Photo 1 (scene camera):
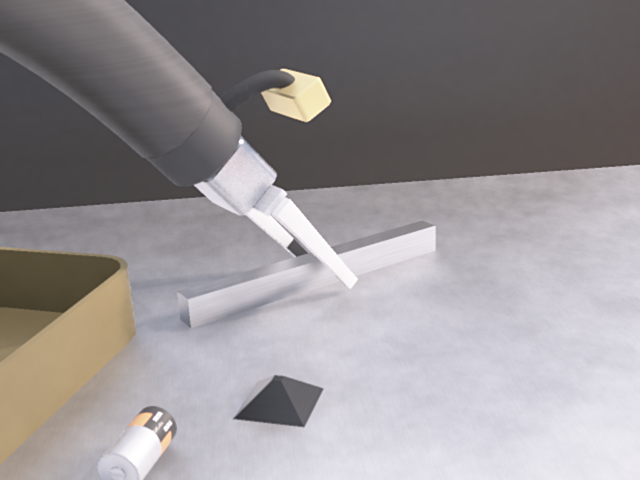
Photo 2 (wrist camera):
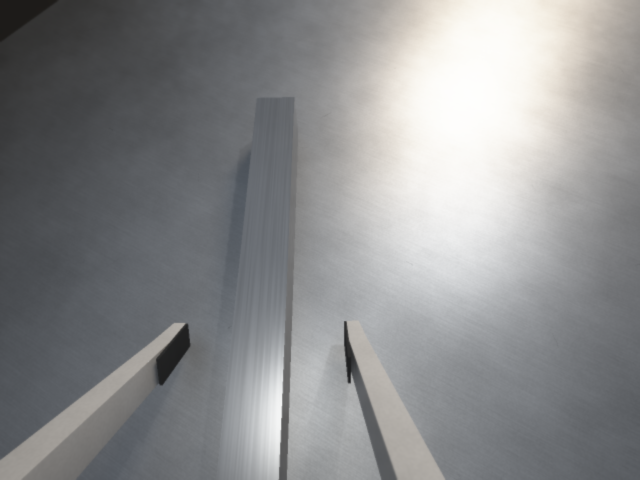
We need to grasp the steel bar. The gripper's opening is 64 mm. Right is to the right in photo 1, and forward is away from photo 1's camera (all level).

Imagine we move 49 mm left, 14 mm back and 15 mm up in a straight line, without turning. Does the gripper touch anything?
No
